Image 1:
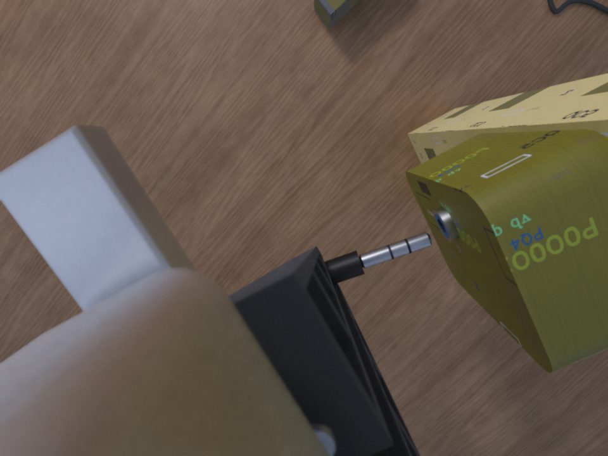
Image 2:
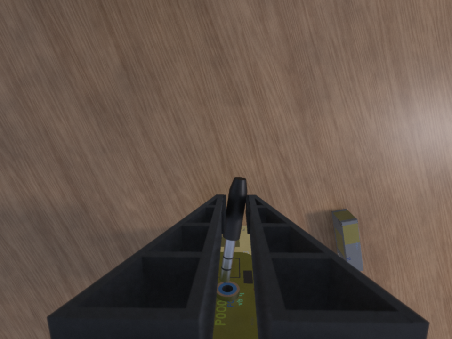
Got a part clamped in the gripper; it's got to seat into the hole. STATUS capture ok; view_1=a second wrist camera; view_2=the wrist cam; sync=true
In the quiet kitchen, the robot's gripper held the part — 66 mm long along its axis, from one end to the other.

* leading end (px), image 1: (429, 238)
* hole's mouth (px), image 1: (441, 226)
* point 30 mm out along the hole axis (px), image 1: (376, 258)
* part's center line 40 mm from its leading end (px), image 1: (338, 269)
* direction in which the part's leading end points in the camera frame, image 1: [0.94, -0.33, -0.10]
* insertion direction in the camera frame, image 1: [0.88, -0.46, -0.13]
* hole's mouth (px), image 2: (227, 288)
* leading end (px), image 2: (224, 280)
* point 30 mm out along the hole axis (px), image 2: (227, 245)
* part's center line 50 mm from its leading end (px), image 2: (236, 204)
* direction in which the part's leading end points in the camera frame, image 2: [-0.14, 0.96, 0.24]
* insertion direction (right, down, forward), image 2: [-0.01, 0.97, 0.24]
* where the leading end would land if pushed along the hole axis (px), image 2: (224, 290)
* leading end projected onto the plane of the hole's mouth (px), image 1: (444, 231)
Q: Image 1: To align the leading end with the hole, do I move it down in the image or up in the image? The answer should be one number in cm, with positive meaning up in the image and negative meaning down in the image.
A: 0.24
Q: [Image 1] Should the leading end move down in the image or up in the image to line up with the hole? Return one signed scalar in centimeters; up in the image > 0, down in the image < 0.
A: 0.24
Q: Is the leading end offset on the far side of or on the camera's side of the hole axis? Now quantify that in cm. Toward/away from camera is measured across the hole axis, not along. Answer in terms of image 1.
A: camera's side, 0.06 cm
